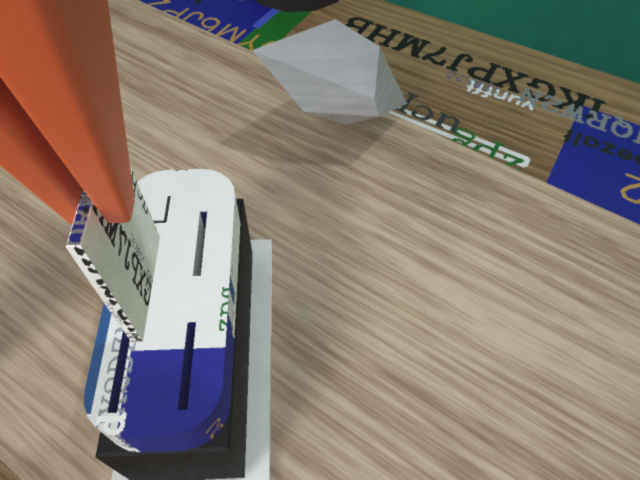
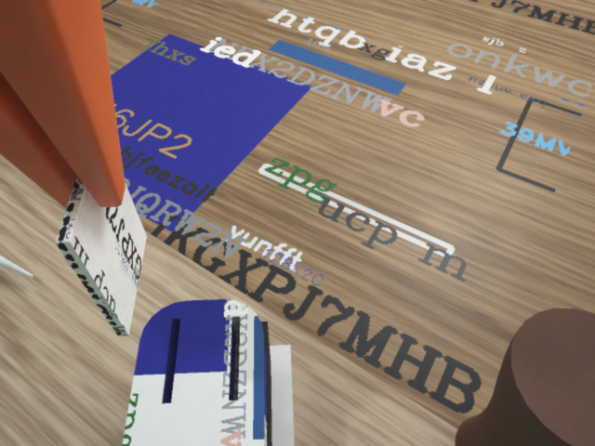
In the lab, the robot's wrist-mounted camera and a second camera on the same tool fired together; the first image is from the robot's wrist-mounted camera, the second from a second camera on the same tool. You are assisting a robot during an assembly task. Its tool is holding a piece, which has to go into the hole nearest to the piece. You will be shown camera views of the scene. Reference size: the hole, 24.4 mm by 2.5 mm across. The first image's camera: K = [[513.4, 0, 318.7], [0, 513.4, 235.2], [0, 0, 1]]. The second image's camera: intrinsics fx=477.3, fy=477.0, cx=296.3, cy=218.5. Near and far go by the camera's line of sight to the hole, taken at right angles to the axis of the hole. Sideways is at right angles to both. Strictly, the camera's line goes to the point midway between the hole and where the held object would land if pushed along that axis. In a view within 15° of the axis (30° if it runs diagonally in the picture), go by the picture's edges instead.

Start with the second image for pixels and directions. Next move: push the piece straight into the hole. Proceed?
Yes. It's lined up and straight, so guide it straight in.

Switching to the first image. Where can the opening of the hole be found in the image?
[187, 363]

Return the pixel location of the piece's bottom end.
[147, 286]

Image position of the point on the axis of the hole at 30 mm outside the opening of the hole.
[160, 312]

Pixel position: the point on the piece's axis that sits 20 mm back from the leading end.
[116, 227]

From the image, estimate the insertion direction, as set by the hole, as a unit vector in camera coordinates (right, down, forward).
[-0.01, 0.58, 0.81]

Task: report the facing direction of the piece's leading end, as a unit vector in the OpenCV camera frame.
[-0.01, 0.58, 0.81]

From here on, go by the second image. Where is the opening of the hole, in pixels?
[171, 358]

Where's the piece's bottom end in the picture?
[133, 282]

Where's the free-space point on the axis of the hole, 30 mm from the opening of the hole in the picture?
[146, 308]

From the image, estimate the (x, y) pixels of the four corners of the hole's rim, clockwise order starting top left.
[172, 318], [180, 318], [171, 403], [161, 403]

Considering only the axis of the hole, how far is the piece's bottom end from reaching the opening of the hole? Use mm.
41.2 mm

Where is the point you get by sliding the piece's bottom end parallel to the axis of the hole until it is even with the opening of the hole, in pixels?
[171, 358]

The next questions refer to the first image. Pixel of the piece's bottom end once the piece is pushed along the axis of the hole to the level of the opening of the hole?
[187, 364]
